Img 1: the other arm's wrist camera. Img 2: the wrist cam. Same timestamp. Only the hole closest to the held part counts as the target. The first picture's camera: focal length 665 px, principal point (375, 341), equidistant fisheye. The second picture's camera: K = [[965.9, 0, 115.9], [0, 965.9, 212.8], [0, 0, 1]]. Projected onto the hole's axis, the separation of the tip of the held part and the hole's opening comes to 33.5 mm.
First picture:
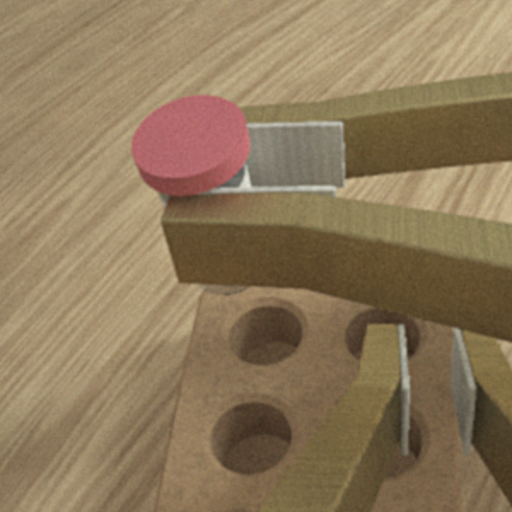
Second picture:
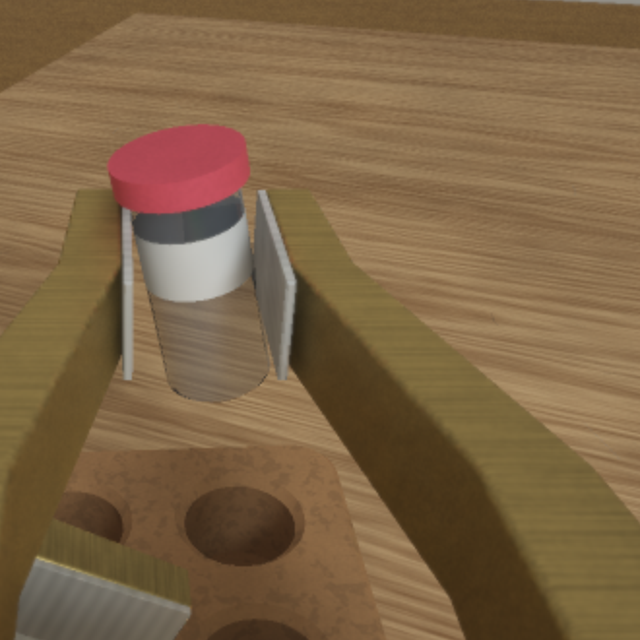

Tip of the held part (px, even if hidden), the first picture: (229, 264)
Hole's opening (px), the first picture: (264, 330)
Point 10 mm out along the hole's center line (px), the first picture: (260, 309)
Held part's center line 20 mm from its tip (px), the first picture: (213, 217)
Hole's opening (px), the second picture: (239, 517)
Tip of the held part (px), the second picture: (218, 372)
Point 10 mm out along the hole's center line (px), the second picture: (239, 480)
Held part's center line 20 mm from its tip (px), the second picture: (202, 287)
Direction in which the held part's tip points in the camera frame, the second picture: [0.20, 0.88, 0.43]
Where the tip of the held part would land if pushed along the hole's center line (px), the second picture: (219, 502)
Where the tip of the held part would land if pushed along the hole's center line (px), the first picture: (248, 340)

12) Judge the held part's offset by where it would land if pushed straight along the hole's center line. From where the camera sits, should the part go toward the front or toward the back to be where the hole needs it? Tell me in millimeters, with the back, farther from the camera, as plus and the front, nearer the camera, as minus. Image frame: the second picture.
-4 mm

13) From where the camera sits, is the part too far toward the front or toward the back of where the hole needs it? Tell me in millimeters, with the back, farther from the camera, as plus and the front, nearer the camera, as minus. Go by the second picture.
+4 mm

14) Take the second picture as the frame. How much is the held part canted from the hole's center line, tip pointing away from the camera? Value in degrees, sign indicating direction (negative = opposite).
1

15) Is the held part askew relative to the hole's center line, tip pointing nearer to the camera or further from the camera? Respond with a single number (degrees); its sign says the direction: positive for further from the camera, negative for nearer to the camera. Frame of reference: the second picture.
1

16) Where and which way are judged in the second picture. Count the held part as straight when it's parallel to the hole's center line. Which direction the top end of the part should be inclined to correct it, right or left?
It should be inclined to the right.

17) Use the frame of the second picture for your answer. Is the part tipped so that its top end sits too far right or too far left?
left

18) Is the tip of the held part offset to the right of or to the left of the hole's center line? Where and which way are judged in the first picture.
Left

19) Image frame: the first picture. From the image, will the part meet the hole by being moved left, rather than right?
No
